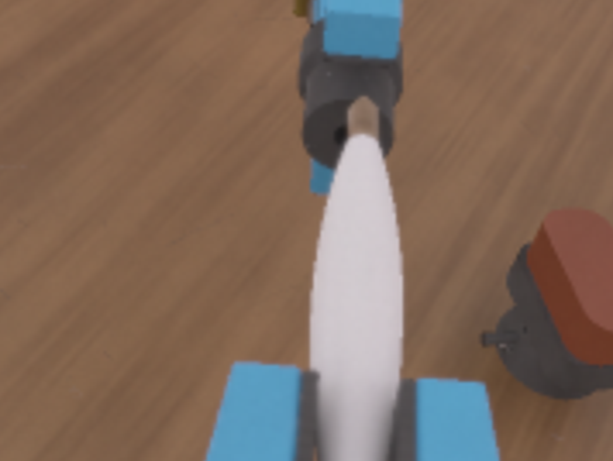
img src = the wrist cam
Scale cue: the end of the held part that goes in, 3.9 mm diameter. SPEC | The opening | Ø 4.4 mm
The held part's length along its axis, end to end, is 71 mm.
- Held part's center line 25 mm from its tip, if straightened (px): [360, 214]
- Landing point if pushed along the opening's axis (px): [363, 101]
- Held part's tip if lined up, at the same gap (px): [347, 137]
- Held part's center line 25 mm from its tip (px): [360, 214]
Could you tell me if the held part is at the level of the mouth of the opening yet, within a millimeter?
Yes
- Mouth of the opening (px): [347, 136]
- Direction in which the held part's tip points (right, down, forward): [0.04, -0.61, 0.79]
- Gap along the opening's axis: 0.2 mm
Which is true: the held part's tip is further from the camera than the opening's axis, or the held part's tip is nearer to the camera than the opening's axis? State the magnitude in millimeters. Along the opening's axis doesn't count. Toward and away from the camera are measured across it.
6.7 mm nearer
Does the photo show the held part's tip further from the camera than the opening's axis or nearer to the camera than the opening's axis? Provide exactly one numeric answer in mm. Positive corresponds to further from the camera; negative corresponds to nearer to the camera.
-6.7
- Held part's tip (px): [363, 101]
